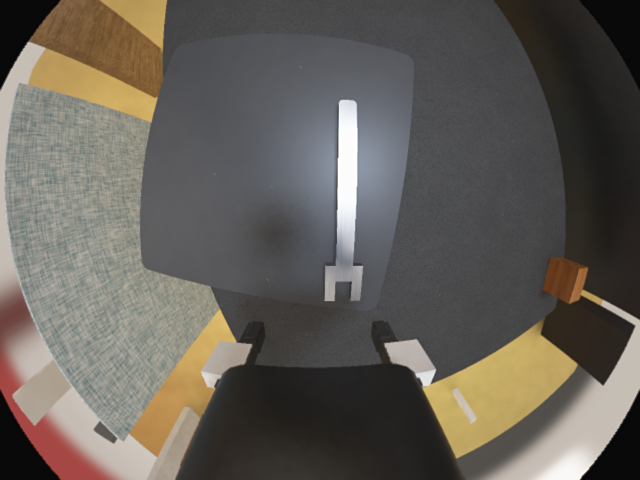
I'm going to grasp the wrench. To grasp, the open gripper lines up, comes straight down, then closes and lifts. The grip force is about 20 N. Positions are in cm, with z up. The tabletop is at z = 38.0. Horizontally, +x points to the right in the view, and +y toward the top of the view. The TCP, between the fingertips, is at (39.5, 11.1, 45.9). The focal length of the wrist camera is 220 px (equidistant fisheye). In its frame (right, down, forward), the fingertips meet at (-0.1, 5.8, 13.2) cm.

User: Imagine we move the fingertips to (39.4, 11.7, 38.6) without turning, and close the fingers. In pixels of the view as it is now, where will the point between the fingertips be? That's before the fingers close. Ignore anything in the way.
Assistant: (317, 280)

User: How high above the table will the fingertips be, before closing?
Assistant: 0.6 cm

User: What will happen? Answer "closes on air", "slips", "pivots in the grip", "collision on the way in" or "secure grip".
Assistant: collision on the way in

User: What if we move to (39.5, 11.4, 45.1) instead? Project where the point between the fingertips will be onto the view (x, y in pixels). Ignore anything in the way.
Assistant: (318, 321)

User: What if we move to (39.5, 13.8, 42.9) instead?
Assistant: (317, 275)

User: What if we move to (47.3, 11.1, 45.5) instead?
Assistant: (427, 319)
